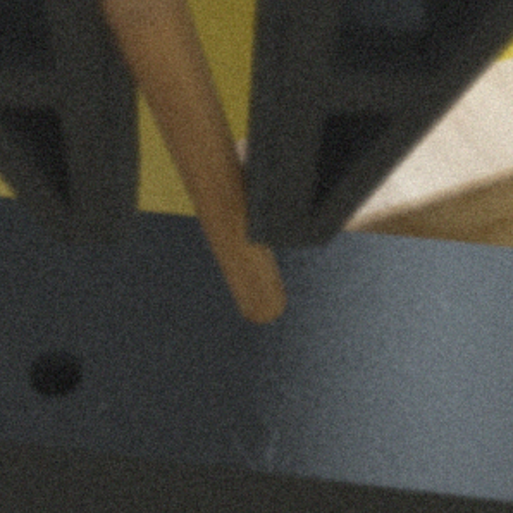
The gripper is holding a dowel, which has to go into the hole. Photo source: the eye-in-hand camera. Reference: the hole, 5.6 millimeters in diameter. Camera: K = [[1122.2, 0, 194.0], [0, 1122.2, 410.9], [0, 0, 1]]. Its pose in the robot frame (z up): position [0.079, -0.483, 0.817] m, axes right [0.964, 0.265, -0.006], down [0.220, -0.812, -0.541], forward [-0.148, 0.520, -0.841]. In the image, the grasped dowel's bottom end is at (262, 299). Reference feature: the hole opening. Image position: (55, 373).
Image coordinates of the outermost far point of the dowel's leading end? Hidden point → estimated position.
(258, 277)
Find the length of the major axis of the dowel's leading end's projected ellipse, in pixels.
49 px
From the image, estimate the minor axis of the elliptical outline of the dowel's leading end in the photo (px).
44 px
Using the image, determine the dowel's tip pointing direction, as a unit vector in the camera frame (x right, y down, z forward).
[0.20, 0.28, 0.94]
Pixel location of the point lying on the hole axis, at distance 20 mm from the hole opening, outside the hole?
(29, 236)
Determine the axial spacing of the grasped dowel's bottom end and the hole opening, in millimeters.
10.0 mm
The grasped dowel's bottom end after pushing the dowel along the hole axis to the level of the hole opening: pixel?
(257, 362)
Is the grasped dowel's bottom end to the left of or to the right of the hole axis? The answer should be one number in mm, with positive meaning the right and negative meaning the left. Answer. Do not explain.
19.9
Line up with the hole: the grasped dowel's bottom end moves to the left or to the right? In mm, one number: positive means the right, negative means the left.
-19.9
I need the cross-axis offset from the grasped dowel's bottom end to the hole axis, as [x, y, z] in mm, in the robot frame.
[-18.9, -6.4, 0.0]
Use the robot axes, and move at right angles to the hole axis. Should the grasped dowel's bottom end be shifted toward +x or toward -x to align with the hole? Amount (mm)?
-x, 18.9 mm
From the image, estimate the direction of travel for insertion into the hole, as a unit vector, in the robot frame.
[0.00, 0.00, -1.00]
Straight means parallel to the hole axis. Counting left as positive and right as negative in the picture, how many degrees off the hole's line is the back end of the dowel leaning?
12.5°
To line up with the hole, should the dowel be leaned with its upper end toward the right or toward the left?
Its upper end should be leaned toward the right.
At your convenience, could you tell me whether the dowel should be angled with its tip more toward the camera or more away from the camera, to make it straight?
Toward
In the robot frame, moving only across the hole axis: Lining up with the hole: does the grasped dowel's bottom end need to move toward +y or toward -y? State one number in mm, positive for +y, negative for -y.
-6.4
